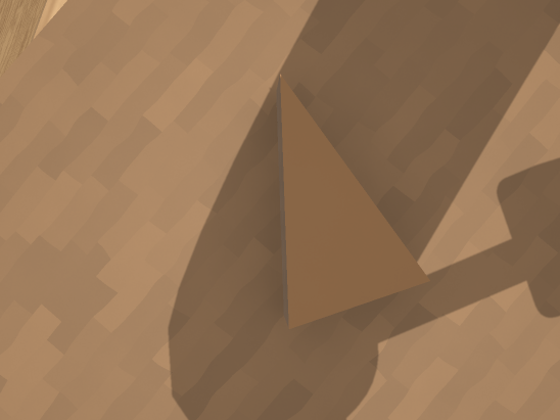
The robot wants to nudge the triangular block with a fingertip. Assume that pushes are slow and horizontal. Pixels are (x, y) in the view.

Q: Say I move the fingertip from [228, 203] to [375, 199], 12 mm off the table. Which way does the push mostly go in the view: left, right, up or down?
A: right

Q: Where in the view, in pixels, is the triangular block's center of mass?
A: [327, 226]

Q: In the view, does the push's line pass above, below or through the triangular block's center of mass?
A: Above it

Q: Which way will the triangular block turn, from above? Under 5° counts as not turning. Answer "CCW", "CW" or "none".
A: CW
